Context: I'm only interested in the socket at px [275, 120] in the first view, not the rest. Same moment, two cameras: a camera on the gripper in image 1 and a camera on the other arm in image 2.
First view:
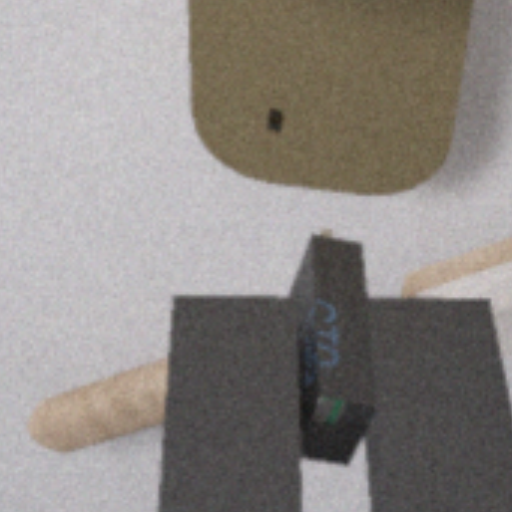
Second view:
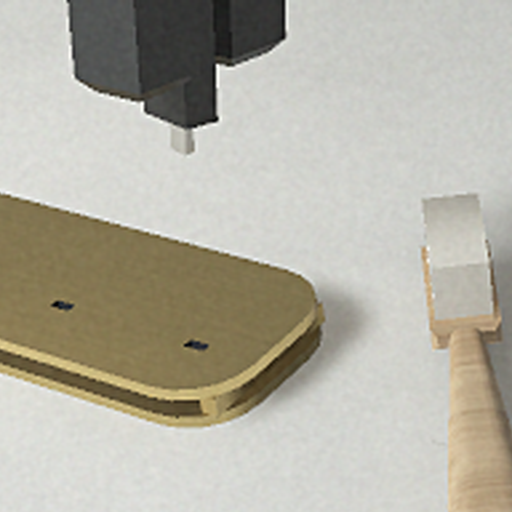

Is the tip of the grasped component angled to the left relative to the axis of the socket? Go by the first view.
Yes

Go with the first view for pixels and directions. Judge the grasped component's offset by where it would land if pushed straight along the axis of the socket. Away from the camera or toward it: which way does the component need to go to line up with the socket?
away

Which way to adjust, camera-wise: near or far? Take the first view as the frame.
Far.

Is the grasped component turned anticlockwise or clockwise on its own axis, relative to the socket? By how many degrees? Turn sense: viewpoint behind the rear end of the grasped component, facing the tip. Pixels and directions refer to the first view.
Unclear from this view: probably between 19° clockwise and 16° anticlockwise. I'd look again from closer, or from another side.

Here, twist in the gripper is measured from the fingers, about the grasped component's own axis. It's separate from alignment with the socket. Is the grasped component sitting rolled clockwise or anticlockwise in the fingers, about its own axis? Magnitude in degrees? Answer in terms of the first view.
Unclear from this view: probably between 22° clockwise and 12° anticlockwise. A closer look or another angle would help.
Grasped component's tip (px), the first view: [322, 237]
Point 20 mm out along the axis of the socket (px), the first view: [246, 217]
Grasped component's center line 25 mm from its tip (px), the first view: [333, 411]
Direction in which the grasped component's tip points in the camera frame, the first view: [0.03, -0.67, 0.74]
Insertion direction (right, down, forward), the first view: [0.22, -0.65, 0.73]
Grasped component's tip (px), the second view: [183, 151]
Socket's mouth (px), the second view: [196, 345]
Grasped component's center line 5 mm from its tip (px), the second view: [181, 117]
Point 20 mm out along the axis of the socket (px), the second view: [171, 228]
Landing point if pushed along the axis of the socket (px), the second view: [214, 305]
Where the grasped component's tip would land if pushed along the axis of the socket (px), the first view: [352, 104]

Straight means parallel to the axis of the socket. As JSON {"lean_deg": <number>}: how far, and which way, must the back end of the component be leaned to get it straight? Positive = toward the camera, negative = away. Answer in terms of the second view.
{"lean_deg": 7}

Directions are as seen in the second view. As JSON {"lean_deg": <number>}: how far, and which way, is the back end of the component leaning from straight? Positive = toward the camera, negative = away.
{"lean_deg": -7}
